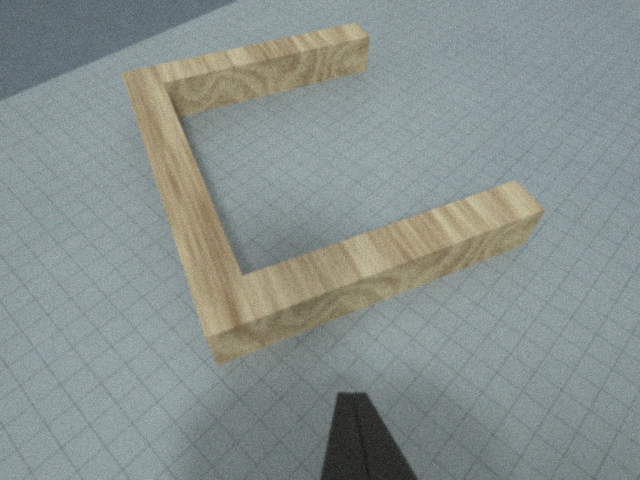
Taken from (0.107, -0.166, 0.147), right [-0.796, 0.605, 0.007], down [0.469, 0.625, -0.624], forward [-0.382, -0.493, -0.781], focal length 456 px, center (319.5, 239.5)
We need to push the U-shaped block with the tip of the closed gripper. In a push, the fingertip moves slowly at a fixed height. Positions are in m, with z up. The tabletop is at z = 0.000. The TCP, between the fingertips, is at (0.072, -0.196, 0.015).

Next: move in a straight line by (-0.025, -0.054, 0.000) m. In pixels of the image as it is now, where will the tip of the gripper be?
(309, 248)

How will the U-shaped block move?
It slides along with almost no turn.
